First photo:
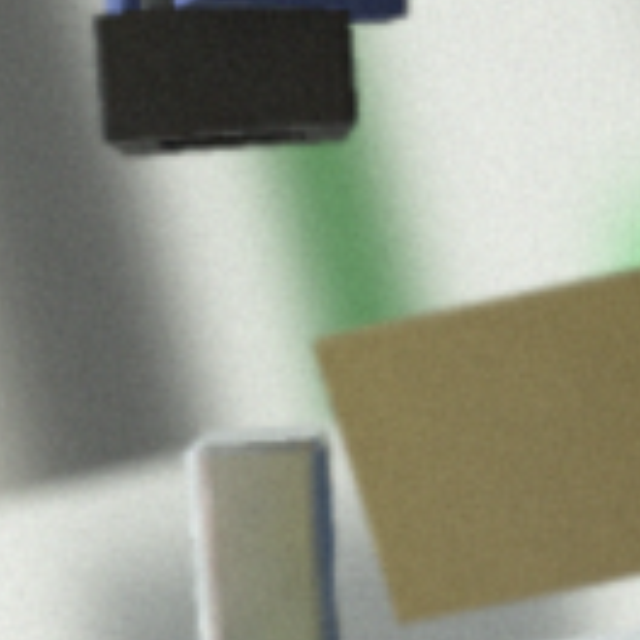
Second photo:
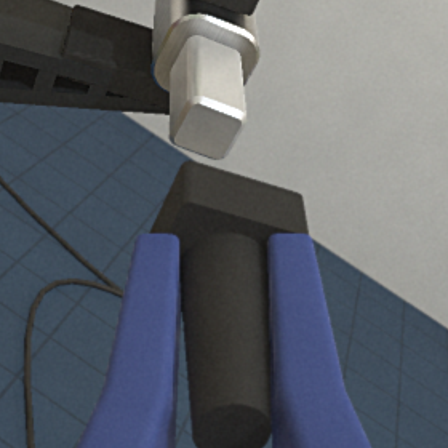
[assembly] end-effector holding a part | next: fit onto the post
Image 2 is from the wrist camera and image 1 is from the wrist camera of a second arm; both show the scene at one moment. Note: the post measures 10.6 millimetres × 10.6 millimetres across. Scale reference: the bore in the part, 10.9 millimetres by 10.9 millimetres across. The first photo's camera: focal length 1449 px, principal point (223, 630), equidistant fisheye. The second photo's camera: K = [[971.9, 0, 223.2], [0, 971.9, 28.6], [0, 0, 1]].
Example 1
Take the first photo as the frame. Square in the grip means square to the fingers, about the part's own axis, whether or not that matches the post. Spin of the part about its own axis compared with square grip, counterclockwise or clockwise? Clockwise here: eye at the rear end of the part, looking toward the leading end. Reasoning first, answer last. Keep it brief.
Across its leading end, its midline runs from (113, 151) to (353, 133)
Square in the fingers, that would run from (117, 147) to (342, 137)
So it's rolled about 22° clockwise
=> Clockwise
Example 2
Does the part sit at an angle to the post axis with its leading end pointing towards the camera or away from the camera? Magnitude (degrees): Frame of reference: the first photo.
0 degrees
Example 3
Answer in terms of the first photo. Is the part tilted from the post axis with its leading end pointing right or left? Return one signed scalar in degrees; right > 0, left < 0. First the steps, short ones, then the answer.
Leading end at (233, 141)
10 mm back along its center line: (223, 13)
If it were straight, that would be at (223, 13)
The difference has a component of 0.0 px left
At about 13.26 px/mm, that's 0.0 / 13.26 = 0.0 mm
Its rear end leans asin(0.0 / 10) = 0° that way
=> 0
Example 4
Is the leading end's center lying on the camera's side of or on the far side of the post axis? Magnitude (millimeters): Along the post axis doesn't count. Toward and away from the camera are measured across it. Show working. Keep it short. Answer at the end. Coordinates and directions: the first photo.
The first photo: leading end at (233, 141), post at (259, 434)
The second photo: leading end at (221, 223), post at (207, 131)
Let g be the gap along the axis, d the offset away from the first photo's camera, and s the offset to the right in the first photo
s ≈ -0.4 mm
In the first photo it looks 22.4 mm out along the axis: 0.99 g + 0.12 d = 22.4
In the second photo it looks 1.5 mm across the axis (right is positive): 0.93 d - 0.38 s = 1.5
Solving: g = 22.5 mm, d = 1.4 mm
=> Far side, 1.4 mm
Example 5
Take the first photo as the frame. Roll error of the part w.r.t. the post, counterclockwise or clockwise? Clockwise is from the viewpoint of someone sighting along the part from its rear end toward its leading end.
Counterclockwise
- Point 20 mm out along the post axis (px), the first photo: (240, 171)
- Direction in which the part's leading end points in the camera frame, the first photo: [0.07, 0.96, 0.25]
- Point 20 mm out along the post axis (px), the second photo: (210, 211)
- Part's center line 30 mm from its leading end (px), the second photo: (230, 395)
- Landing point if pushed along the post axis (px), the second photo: (216, 132)
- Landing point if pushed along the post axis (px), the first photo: (254, 432)
